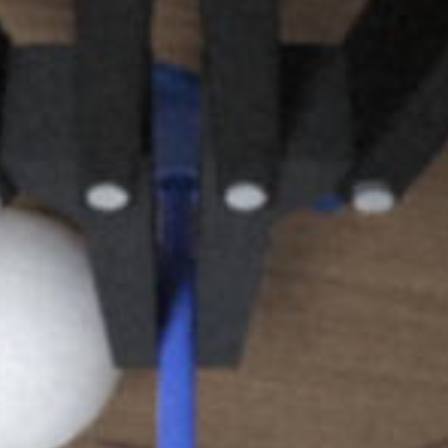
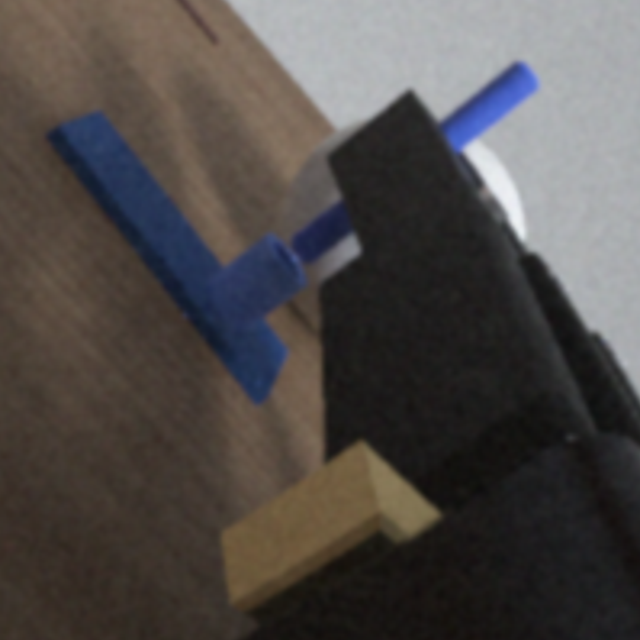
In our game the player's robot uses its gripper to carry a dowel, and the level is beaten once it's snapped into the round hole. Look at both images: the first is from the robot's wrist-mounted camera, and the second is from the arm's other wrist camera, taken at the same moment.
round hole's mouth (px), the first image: (177, 186)
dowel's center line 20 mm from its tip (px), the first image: (176, 294)
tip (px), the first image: (176, 195)
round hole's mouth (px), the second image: (287, 259)
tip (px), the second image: (297, 253)
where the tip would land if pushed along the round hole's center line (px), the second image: (288, 260)
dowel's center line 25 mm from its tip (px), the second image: (413, 164)
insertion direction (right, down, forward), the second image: [-0.72, 0.60, 0.36]
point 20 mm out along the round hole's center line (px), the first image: (178, 284)
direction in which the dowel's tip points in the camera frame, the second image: [-0.72, 0.60, 0.36]
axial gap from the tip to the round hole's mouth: 2.0 mm
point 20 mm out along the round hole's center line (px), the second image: (379, 189)
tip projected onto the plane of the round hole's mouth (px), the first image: (176, 186)
